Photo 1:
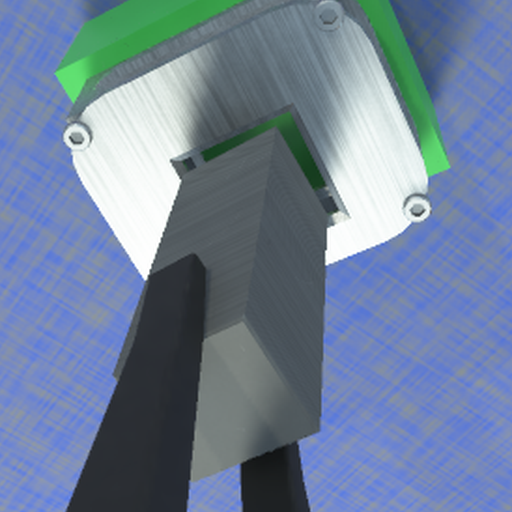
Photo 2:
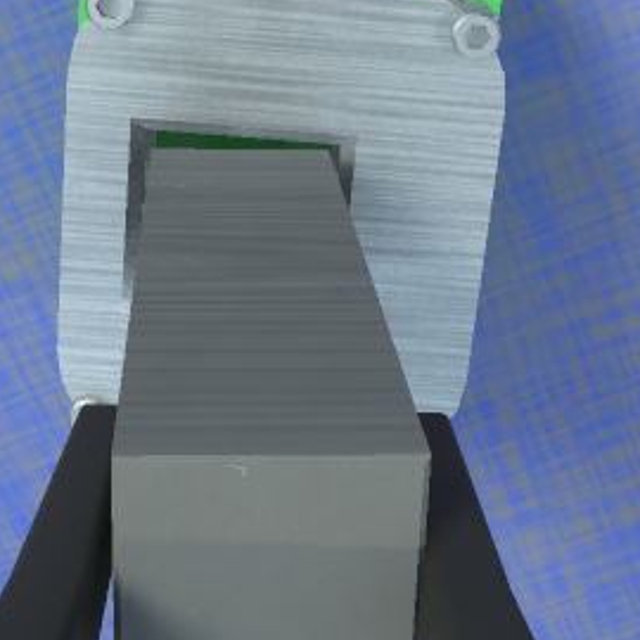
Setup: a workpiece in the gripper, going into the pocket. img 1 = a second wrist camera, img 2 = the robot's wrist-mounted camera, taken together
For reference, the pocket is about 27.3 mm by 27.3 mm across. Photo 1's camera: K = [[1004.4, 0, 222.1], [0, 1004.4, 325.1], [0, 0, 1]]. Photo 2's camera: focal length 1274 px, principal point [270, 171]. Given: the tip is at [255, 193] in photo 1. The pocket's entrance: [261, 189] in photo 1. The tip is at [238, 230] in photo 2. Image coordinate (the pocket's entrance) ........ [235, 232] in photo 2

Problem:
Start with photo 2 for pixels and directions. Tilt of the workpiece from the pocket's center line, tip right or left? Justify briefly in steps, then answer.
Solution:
Tip at [238, 230]
50 mm back along its center line: [252, 398]
If it were straight, that would be at [224, 398]
The difference has a component of 28.2 px right
At about 9.79 px/mm, that's 28.2 / 9.79 = 2.9 mm
Its tail end leans asin(2.9 / 50) = 3° that way, so its tip points left
Final answer: left

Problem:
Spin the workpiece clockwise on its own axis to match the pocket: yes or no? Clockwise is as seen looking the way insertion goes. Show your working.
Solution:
Across its tip, its midline runs from [156, 230] to [320, 231]
Matched to the pocket, that would run from [156, 225] to [320, 235]
So it's rolled about 3° counterclockwise
Final answer: yes

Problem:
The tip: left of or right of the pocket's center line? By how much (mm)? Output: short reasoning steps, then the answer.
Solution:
Tip at [238, 230], pocket at [235, 232]
Gap along the axis ≈ 1.9 mm
Pushed straight in, it lands at [239, 226]
Its miss has a component of 2.5 px right
Scale that way ≈ 7.09 px/mm
Offset = 2.5 / 7.09 = 0.4 mm
Final answer: right, 0.4 mm
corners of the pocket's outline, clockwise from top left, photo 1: [180, 163], [289, 114], [340, 214], [235, 258]
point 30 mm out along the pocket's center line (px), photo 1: [255, 254]
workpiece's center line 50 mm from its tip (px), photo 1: [235, 302]
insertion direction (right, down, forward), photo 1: [0.07, -0.56, 0.83]
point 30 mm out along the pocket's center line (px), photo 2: [227, 319]
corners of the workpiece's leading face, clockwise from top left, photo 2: [155, 151], [323, 152], [317, 306], [156, 306]
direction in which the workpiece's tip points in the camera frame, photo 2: [-0.05, -0.30, 0.95]
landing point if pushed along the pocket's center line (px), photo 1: [256, 189]

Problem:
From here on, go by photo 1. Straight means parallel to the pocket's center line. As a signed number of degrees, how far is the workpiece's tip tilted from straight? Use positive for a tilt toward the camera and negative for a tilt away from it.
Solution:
-3°
